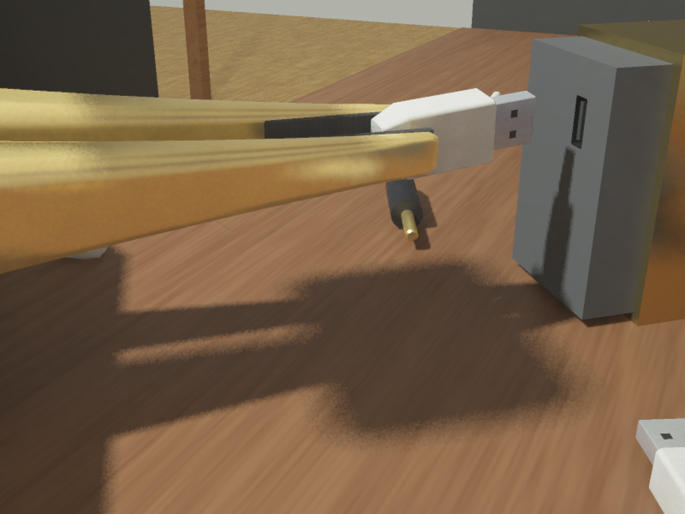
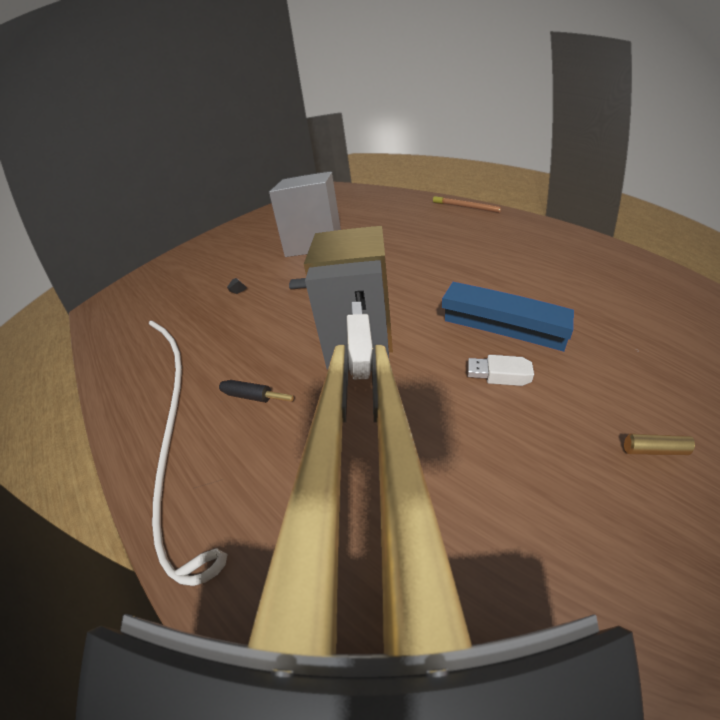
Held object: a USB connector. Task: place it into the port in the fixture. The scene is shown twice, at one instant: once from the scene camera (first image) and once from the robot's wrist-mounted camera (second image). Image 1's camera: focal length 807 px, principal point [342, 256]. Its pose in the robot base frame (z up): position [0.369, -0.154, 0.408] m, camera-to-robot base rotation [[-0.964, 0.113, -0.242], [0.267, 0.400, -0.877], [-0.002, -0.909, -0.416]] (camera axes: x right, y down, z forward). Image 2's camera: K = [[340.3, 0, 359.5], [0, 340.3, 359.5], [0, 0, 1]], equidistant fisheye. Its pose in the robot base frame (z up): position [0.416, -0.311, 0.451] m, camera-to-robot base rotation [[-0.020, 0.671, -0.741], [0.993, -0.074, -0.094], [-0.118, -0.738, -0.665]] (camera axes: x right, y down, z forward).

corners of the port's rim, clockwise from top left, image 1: [576, 94], [587, 99], [581, 149], [570, 144]

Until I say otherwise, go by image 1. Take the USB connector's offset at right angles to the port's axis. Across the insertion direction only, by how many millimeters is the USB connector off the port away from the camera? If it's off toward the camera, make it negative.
+1.0 mm

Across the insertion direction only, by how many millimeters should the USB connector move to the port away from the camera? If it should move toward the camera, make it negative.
-1.0 mm

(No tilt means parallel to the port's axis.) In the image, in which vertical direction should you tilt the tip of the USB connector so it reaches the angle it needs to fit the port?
Down
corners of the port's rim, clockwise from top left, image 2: [354, 291], [363, 290], [366, 309], [357, 310]
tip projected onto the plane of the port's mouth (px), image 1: [576, 113]
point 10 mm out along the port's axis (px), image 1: [542, 125]
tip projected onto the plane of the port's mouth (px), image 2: [357, 297]
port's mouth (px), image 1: [579, 122]
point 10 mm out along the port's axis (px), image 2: [360, 310]
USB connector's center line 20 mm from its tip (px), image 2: [358, 338]
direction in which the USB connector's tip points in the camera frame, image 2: [-0.06, -0.72, 0.69]
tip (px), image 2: [356, 311]
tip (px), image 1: [529, 116]

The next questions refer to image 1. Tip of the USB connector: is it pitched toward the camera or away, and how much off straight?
Away, 3°

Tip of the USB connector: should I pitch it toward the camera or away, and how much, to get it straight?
Toward, 3°
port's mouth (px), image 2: [360, 300]

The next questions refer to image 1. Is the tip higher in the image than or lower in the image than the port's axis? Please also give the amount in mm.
2.2 mm higher

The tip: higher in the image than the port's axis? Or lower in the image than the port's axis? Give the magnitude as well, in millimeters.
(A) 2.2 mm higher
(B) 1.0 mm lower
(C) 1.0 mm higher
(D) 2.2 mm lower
A

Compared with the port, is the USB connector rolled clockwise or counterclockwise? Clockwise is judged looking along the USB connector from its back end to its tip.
clockwise
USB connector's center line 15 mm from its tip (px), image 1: [474, 127]

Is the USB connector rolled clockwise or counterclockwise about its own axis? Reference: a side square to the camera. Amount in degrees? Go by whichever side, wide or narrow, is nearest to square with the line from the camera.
26° clockwise
